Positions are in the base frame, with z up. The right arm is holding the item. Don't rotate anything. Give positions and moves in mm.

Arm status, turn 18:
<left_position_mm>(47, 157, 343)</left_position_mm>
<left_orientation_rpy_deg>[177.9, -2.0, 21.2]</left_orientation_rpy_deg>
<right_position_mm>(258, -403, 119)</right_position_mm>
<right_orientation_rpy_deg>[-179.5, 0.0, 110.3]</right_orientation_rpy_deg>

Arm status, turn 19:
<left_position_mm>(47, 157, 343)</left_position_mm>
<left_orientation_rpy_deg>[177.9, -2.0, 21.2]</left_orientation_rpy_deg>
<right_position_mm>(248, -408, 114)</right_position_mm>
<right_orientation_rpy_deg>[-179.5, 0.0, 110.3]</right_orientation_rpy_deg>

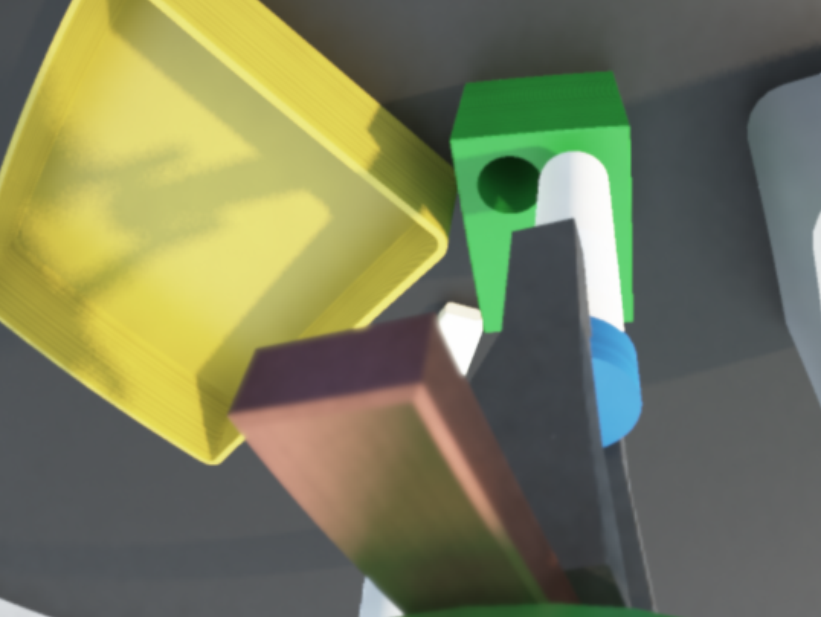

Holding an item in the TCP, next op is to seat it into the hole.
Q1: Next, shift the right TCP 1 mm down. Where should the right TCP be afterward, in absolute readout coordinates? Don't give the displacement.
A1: (248, -408, 113)
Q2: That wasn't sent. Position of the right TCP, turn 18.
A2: (258, -403, 119)
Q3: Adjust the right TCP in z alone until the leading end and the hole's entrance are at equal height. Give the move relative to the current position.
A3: (0, 0, -8)
